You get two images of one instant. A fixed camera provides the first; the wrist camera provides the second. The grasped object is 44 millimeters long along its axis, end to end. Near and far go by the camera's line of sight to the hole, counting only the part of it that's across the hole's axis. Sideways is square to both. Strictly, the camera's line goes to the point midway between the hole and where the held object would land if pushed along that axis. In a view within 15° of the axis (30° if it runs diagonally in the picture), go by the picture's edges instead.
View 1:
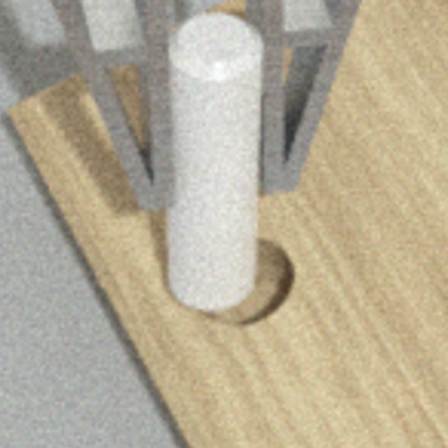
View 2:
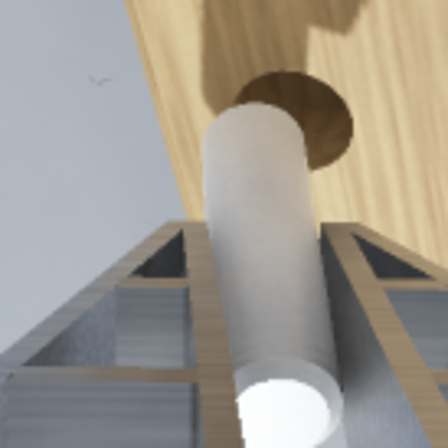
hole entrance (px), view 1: (243, 281)
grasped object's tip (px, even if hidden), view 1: (211, 283)
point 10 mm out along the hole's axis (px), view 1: (226, 241)
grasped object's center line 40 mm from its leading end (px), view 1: (215, 60)
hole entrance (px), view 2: (292, 122)
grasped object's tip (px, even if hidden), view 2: (252, 141)
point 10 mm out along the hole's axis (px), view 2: (273, 180)
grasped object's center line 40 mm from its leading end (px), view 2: (276, 389)
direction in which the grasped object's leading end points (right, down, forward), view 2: [-0.01, -0.55, 0.83]
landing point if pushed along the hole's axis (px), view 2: (258, 124)
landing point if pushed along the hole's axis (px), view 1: (217, 295)

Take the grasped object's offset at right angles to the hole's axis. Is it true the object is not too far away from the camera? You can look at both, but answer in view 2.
No

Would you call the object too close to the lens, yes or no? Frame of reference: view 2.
No

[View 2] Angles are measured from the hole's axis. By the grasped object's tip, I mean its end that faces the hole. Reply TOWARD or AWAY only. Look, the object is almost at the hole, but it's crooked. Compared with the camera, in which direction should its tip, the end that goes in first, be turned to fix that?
TOWARD

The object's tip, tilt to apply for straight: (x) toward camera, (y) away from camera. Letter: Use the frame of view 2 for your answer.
x

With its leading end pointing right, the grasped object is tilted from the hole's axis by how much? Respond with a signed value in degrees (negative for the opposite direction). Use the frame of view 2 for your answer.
-13

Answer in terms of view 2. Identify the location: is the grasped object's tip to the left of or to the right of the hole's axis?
left

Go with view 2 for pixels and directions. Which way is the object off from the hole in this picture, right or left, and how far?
Left, 3.3 mm
